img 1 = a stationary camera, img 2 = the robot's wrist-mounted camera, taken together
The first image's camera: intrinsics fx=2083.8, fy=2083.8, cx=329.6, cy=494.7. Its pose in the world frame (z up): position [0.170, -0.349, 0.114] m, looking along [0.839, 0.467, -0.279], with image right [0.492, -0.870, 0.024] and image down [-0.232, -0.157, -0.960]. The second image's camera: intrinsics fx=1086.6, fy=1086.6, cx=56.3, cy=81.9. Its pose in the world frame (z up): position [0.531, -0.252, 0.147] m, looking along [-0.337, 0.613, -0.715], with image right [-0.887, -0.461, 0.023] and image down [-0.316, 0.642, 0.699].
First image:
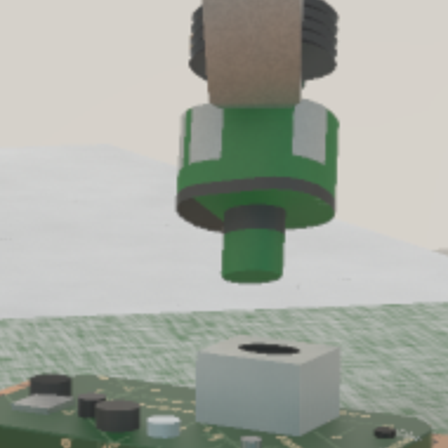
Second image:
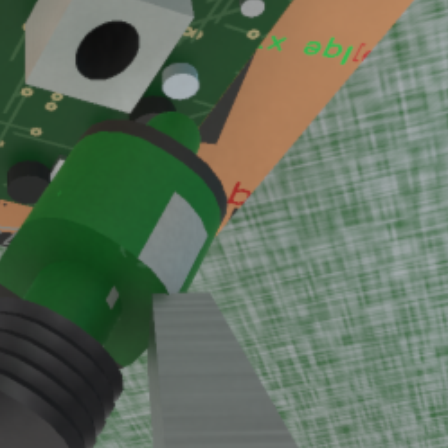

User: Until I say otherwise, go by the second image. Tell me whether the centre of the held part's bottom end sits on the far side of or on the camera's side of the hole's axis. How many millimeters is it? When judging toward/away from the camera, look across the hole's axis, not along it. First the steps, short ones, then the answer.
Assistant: The second image: tip at (171, 138), hole at (107, 51)
The first image: tip at (251, 277), hole at (269, 349)
Let g be the gap along the axis, d the offset away from the second image's camera, and s the offset to the right in the second image
s ≈ 7.3 mm
In the second image it looks 12.0 mm out along the axis: 0.68 g + 0.73 d - 0.03 s = 12.0
In the first image it looks 12.1 mm out along the axis: 0.98 g - 0.01 d - 0.21 s = 12.1
Solving: g = 13.9 mm, d = 3.7 mm
Final answer: Far side, 3.7 mm
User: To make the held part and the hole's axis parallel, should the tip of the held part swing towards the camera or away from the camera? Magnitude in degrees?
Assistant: Towards, 4°
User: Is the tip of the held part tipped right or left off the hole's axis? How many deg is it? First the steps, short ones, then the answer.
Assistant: Tip at (171, 138)
30 mm back along its center line: (69, 311)
If it were straight, that would be at (198, 336)
The difference has a component of 125.5 px left
At about 8.93 px/mm, that's 125.5 / 8.93 = 14.1 mm
Its rear end leans asin(14.1 / 30) = 28° that way, so its tip points right
Final answer: Right, 28°
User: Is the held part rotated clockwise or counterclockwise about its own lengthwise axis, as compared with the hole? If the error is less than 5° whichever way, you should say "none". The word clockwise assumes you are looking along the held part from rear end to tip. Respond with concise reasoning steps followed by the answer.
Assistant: Across its tip, its midline runs from (148, 122) to (194, 153)
Matched to the hole, that would run from (149, 122) to (194, 153)
So it's rolled about 2° counterclockwise
Final answer: none
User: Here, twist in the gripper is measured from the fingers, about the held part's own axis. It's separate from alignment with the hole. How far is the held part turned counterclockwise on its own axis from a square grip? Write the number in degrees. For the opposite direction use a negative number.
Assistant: -23
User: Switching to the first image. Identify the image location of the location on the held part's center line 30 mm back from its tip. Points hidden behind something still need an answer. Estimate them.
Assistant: (260, 110)
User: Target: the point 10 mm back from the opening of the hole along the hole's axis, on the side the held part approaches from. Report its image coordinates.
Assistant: (270, 292)
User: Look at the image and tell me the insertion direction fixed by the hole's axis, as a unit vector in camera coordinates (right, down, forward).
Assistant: [-0.02, 0.96, 0.28]
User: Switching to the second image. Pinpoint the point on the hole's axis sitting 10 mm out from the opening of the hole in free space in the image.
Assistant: (111, 102)
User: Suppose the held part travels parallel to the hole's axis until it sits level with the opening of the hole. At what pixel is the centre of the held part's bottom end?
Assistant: (161, 64)
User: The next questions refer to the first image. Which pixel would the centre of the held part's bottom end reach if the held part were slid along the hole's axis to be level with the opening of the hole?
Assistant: (250, 358)
